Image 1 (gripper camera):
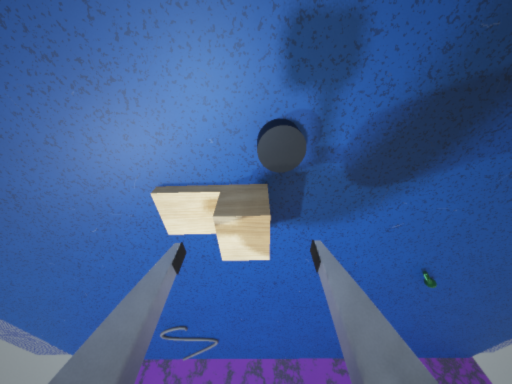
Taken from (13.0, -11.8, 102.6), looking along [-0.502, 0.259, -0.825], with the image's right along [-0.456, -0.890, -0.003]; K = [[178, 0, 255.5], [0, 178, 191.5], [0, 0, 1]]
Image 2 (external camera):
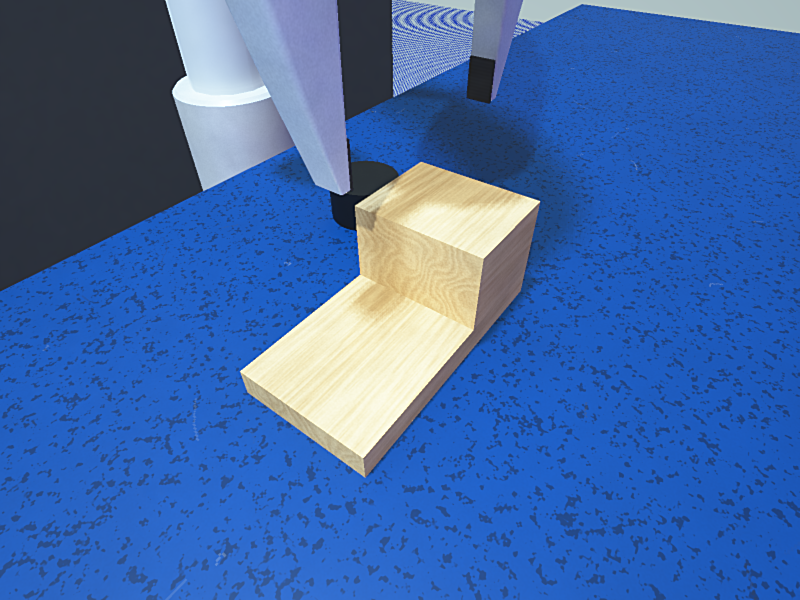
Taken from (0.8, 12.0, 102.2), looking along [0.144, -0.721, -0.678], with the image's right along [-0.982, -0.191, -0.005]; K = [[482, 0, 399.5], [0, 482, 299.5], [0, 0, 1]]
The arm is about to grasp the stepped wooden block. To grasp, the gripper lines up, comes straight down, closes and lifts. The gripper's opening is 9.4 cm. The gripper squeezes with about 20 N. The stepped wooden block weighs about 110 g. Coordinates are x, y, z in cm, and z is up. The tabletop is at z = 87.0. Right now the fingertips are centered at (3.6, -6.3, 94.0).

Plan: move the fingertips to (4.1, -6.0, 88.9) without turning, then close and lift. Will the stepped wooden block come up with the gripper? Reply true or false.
true

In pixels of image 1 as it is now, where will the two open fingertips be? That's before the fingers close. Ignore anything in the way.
(196, 203) and (293, 200)
